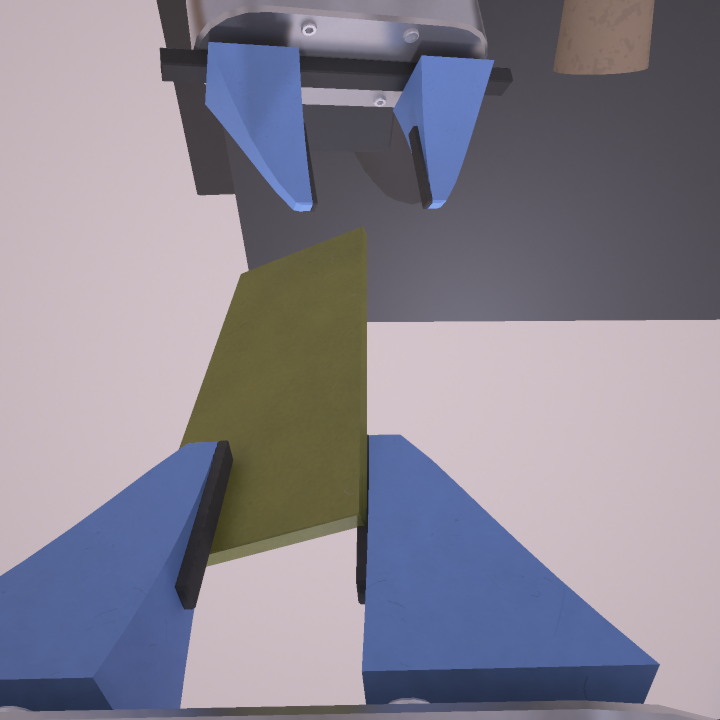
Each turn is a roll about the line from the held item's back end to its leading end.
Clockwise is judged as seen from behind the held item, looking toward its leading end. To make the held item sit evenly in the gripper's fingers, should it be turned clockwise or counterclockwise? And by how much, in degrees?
19 deg clockwise
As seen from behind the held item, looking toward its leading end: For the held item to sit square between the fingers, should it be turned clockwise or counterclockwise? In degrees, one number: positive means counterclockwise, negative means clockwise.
-19
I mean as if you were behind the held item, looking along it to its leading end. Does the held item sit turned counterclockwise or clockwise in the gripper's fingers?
counterclockwise
